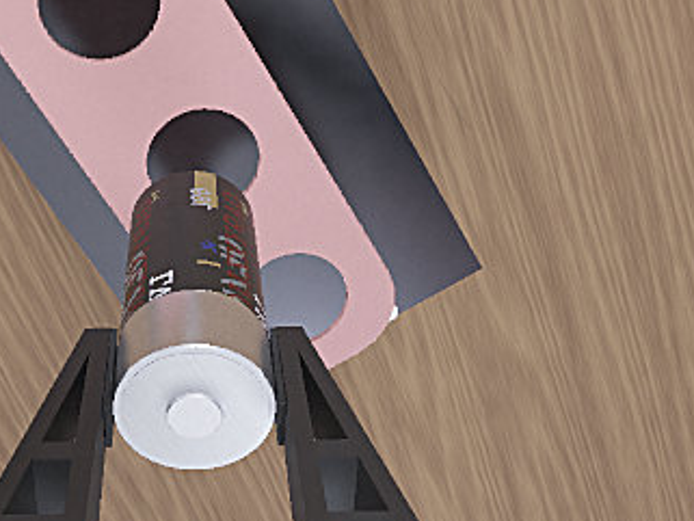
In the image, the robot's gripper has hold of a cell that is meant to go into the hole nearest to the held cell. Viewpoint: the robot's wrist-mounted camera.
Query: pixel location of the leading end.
(192, 222)
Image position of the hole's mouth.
(203, 161)
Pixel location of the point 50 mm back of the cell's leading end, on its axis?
(194, 411)
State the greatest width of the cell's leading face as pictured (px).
122 px
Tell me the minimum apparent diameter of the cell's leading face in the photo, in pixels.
102 px
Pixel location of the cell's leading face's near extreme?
(180, 171)
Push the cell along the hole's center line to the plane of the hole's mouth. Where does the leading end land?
(184, 179)
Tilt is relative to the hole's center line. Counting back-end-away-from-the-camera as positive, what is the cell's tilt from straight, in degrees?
4 degrees
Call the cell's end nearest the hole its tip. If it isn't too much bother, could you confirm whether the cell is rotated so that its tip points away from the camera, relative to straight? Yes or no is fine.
No
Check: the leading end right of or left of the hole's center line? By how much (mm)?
left, 5.2 mm
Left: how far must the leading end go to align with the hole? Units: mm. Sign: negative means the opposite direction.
-5.2
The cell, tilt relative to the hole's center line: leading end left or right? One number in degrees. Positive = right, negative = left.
6
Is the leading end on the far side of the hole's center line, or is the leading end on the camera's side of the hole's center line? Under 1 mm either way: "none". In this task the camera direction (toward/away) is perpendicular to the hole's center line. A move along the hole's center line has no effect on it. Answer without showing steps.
far side
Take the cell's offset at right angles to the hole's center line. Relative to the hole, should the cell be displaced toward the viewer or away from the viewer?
Toward the viewer
